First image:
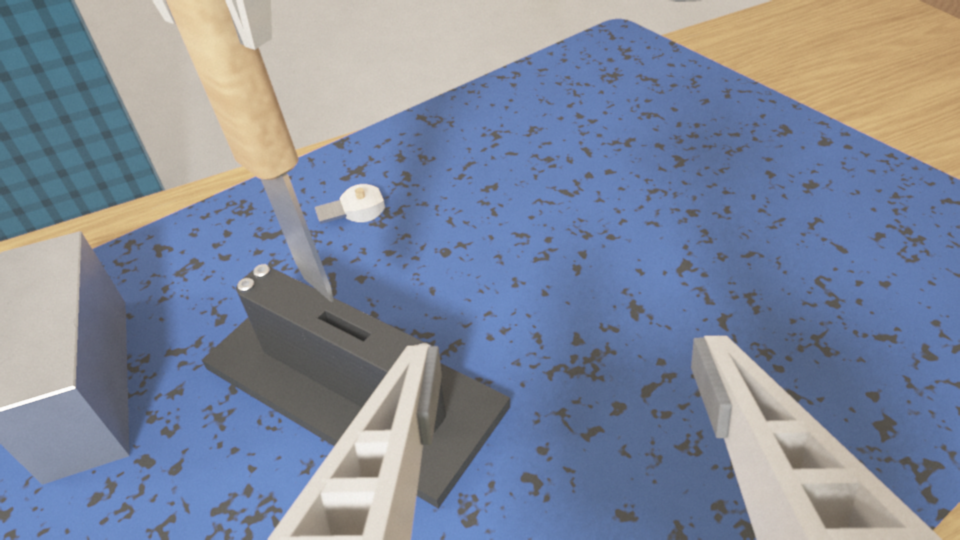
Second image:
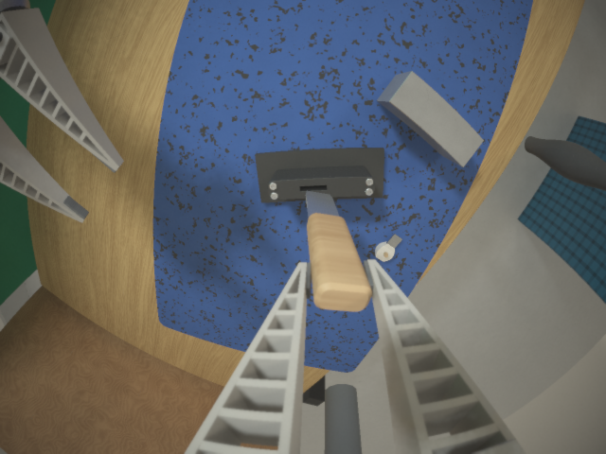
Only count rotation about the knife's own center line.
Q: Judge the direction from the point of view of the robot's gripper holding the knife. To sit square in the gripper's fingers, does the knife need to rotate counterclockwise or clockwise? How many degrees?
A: 14.5 degrees counterclockwise
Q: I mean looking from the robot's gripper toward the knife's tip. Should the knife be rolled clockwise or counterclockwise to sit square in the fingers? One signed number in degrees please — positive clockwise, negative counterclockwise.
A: -14.5
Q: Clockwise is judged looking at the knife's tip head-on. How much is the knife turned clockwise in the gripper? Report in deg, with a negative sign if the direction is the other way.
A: -14.5
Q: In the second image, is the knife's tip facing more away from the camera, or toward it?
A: Away
